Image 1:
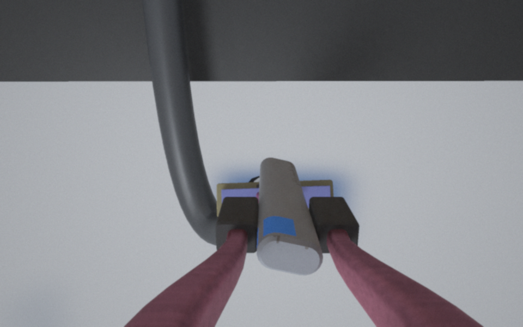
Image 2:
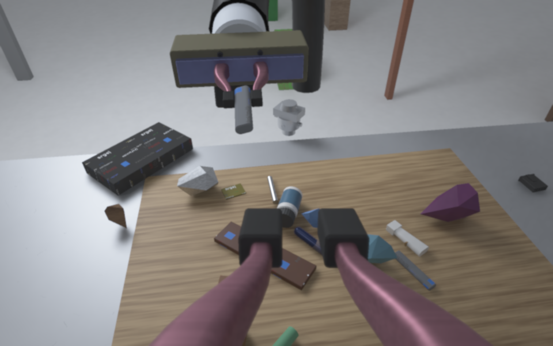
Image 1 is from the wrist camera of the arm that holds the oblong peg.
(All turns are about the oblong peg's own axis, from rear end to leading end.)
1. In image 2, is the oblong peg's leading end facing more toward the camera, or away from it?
Toward
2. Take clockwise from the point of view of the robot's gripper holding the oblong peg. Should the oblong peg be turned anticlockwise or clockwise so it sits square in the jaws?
Anticlockwise
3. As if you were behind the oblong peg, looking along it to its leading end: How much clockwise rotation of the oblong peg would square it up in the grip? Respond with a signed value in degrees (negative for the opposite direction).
-13
